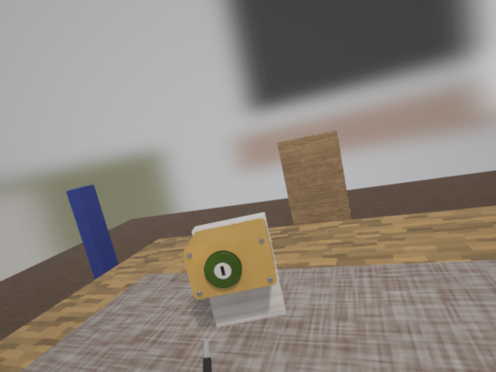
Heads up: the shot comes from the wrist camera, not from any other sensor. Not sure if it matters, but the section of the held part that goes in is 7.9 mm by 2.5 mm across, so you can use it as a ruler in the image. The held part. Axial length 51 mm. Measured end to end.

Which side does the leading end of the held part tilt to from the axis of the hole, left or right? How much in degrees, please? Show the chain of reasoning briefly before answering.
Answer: Leading end at (205, 341)
10 mm back along its center line: (206, 355)
If it were straight, that would be at (202, 355)
The difference has a component of 3.3 px right
At about 2.0 px/mm, that's 3.3 / 2.0 = 1.6 mm
Its tail end leans asin(1.6 / 10) = 9° that way, so its leading end points left
Final answer: 9° left

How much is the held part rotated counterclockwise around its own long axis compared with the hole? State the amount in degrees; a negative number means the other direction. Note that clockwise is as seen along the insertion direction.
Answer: -14

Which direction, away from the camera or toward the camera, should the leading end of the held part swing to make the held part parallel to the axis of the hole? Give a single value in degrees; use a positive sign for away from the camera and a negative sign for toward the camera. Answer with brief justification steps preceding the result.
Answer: Leading end at (205, 341)
10 mm back along its center line: (206, 355)
If it were straight, that would be at (202, 355)
The difference has a component of 1.2 px toward the camera
At about 1.77 px/mm, that's 1.2 / 1.77 = 0.7 mm
Its tail end leans asin(0.7 / 10) = 4° that way, so its leading end points away from the camera
Final answer: -4
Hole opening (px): (222, 270)
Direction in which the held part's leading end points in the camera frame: [-0.16, -0.14, 0.98]
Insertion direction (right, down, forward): [0.02, -0.17, 0.99]
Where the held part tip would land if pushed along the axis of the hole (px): (222, 271)
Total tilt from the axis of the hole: 10°
